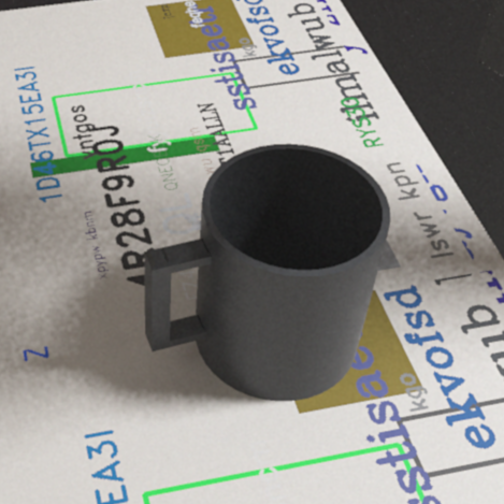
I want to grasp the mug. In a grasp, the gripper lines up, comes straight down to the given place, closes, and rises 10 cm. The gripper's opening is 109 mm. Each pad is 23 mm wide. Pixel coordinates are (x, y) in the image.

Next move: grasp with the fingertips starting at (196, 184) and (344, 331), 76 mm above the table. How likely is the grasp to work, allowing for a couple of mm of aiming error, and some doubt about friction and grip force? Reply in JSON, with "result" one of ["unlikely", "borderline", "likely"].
{"result": "likely"}
